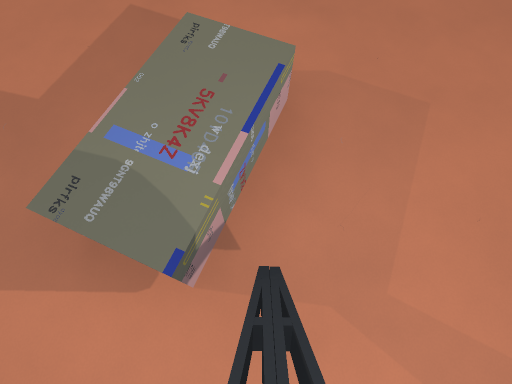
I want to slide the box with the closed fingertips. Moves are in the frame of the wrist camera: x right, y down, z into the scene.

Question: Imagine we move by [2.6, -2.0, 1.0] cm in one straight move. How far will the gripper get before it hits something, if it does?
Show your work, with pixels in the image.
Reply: Path of the gripper's tip: [268, 275] to [328, 222]
Height above the table: 1.5 cm to 1.5 cm
Nothing is in the way.
Answer: All the way

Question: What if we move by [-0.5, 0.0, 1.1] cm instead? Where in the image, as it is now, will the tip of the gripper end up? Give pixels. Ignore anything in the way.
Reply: [255, 268]
